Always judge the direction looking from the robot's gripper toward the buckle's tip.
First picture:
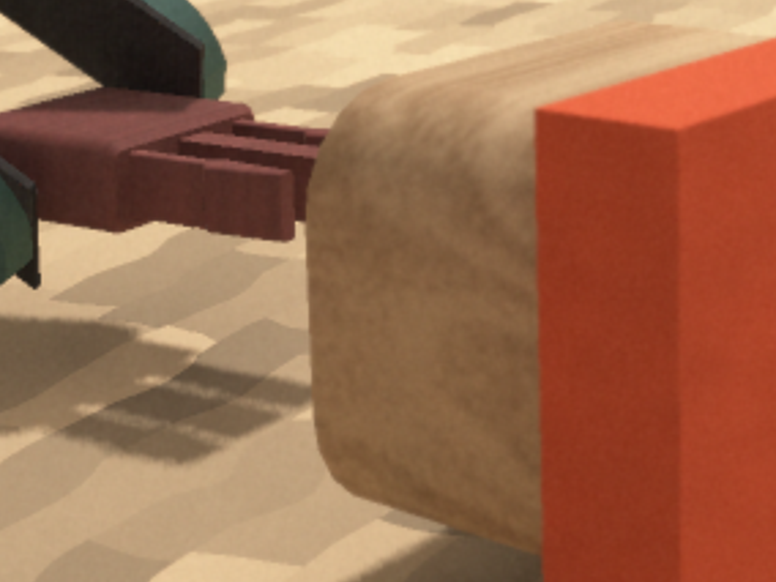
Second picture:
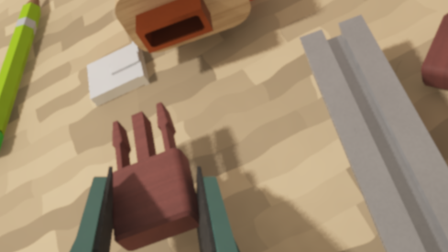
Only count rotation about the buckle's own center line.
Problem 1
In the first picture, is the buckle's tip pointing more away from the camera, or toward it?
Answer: Toward
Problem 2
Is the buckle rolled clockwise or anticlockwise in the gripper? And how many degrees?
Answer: Anticlockwise, 26°
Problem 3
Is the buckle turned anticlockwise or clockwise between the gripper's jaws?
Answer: Anticlockwise
